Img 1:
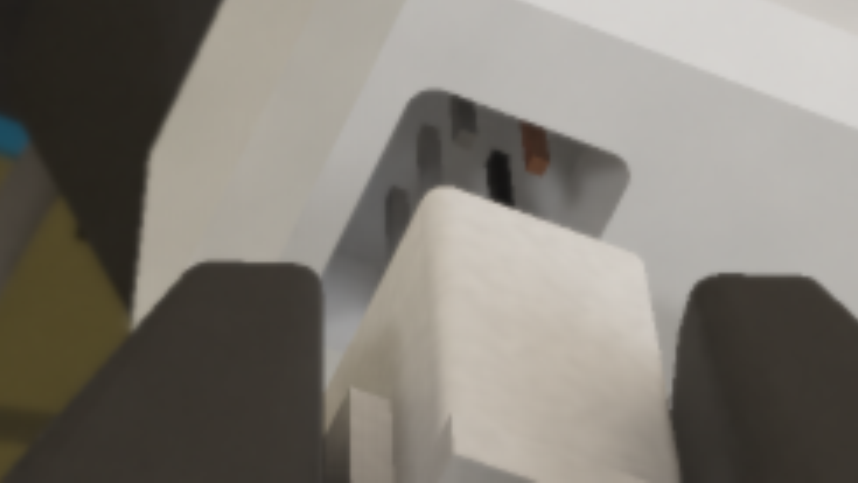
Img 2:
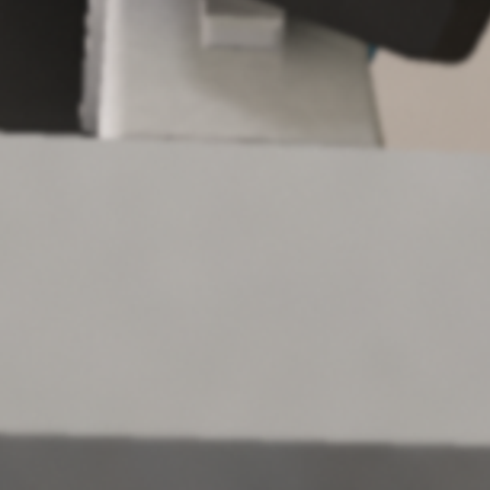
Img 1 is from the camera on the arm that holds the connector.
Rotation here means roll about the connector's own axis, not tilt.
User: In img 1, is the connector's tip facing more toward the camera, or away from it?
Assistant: Away
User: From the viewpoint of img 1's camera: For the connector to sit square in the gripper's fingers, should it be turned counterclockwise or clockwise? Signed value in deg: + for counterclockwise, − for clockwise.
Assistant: +20
